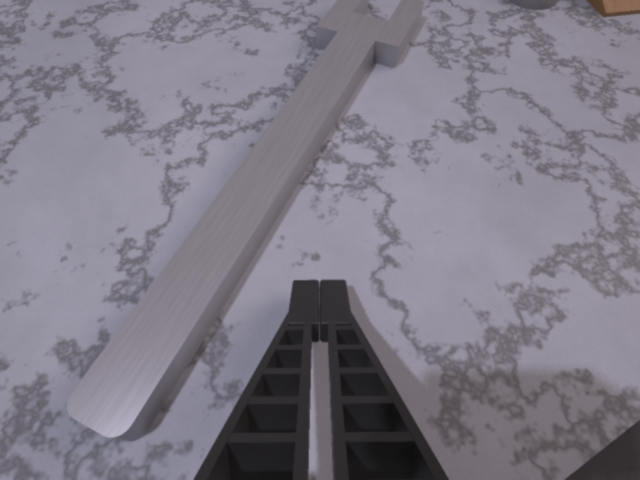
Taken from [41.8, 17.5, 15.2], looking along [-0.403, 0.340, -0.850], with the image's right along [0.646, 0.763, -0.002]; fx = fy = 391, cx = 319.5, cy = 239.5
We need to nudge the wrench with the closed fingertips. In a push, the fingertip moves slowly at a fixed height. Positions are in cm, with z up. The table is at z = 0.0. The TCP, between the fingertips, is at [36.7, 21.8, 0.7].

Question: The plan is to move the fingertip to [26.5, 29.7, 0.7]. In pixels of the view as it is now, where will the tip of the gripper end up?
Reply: [308, 84]

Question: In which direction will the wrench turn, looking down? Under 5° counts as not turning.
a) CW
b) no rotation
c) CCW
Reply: b

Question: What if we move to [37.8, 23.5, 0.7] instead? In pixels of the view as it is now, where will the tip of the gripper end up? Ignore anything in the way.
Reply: [367, 281]

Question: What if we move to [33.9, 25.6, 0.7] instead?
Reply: [342, 198]
